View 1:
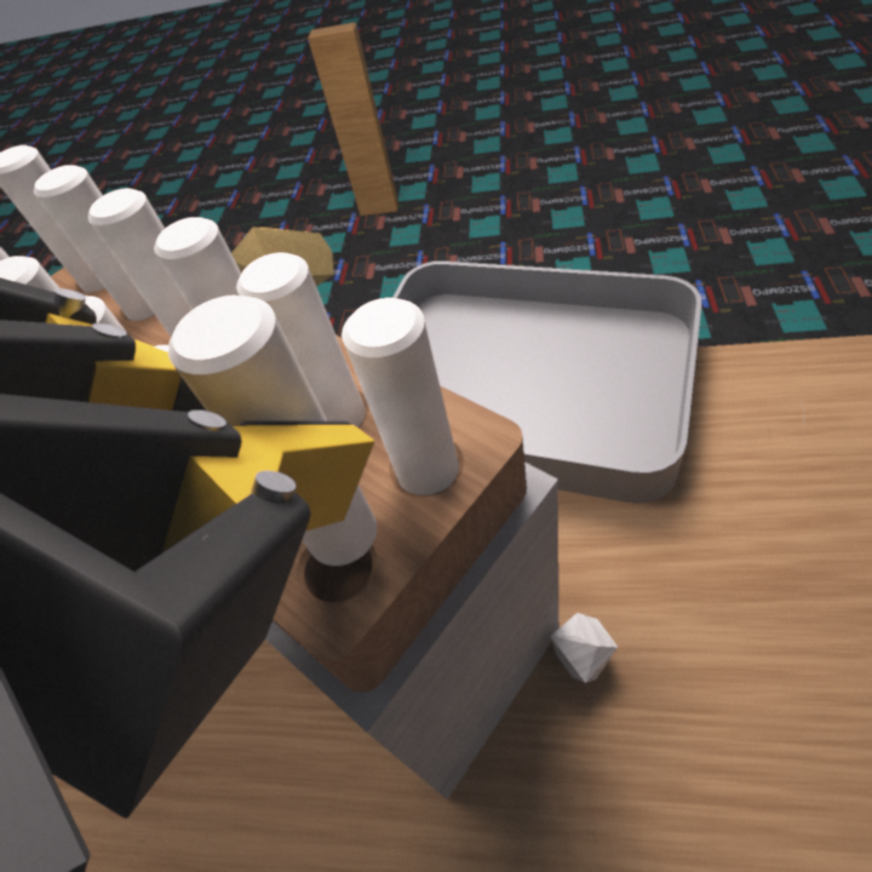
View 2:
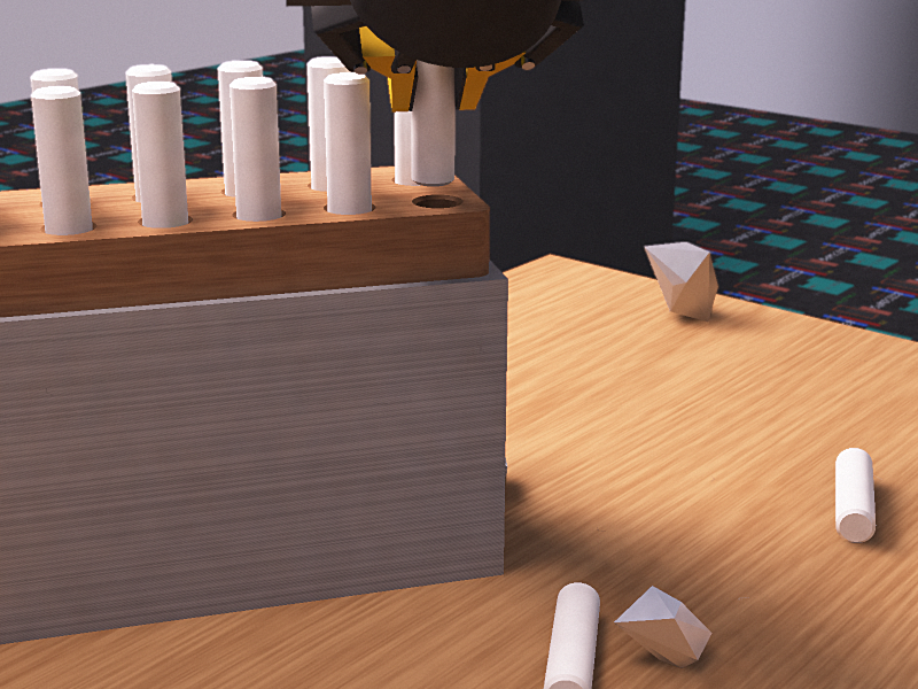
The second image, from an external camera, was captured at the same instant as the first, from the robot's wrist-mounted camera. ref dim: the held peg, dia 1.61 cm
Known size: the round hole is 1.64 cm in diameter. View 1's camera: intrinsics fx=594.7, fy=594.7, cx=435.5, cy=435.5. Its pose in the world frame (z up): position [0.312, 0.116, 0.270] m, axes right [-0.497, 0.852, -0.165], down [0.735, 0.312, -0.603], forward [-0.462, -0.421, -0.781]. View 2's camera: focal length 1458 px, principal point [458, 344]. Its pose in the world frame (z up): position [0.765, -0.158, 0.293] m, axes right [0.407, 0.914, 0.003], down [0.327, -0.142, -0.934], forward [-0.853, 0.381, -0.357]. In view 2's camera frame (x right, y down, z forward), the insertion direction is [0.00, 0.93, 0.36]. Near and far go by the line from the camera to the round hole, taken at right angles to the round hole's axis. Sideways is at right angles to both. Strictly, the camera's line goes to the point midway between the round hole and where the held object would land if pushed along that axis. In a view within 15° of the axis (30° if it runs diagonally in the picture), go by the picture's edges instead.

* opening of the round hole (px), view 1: [336, 565]
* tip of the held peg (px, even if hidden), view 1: [343, 535]
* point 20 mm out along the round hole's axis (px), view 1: [307, 523]
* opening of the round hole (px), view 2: [437, 201]
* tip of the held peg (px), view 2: [433, 182]
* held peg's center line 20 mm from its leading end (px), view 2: [433, 129]
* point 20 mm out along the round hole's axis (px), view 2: [437, 148]
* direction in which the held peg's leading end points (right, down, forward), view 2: [0.00, 0.93, 0.36]
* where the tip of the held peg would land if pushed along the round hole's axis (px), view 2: [433, 197]
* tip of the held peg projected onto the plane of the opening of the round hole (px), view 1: [351, 547]

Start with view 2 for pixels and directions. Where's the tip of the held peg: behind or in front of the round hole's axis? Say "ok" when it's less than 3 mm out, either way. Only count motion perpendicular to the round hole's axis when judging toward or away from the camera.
behind

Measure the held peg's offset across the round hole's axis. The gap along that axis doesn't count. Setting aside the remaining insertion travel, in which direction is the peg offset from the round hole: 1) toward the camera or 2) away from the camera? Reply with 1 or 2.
2

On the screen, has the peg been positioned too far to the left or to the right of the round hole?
It has been positioned too far to the left.

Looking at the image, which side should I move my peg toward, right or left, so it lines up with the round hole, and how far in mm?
Right, 2 mm
